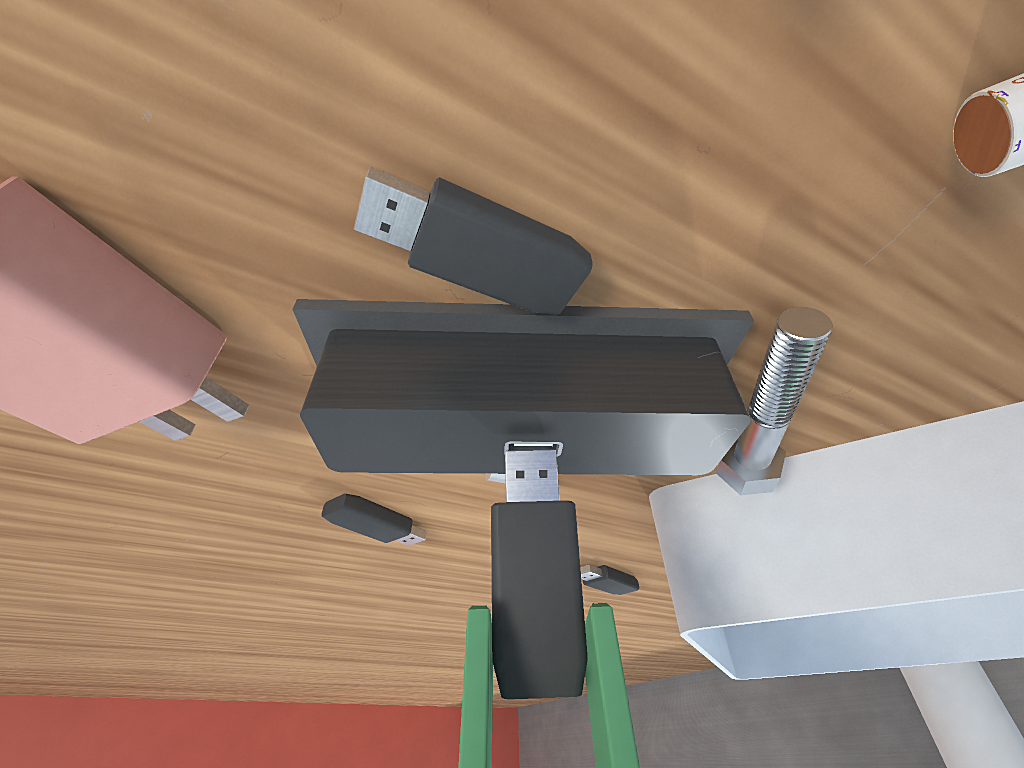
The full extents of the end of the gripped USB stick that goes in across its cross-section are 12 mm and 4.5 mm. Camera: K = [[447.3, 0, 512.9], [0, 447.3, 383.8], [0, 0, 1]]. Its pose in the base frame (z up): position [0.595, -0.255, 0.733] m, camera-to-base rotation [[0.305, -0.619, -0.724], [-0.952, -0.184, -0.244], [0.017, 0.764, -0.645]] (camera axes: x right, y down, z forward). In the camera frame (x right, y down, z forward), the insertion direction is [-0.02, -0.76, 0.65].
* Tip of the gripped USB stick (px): [530, 452]
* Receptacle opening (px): [533, 449]
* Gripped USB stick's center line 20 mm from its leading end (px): [534, 540]
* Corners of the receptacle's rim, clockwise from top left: [508, 443], [559, 444], [557, 454], [507, 454]
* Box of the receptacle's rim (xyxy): [507, 443, 559, 454]
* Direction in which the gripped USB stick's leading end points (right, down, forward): [-0.03, -0.92, 0.38]
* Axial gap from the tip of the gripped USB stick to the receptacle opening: 3.3 mm
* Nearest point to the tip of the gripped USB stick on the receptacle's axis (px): [533, 460]
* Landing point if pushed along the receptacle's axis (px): [529, 440]
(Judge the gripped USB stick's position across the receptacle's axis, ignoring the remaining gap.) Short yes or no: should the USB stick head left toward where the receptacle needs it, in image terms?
No
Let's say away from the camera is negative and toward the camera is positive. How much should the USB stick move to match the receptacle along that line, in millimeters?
-4.1 mm
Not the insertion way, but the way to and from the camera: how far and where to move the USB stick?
4.1 mm farther from the camera
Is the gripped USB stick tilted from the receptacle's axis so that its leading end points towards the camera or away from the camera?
Towards
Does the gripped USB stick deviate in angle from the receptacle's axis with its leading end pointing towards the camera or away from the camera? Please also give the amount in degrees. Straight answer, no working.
17.8 degrees towards
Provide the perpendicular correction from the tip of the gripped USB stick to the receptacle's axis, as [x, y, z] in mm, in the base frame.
[-3.5, -2.2, 0.0]
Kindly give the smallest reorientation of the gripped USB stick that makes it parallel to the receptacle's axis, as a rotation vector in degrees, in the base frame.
[-6, 17, 0]
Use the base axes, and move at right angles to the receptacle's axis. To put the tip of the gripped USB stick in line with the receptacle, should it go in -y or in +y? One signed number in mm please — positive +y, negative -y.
-2.2
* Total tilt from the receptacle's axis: 17.8 degrees
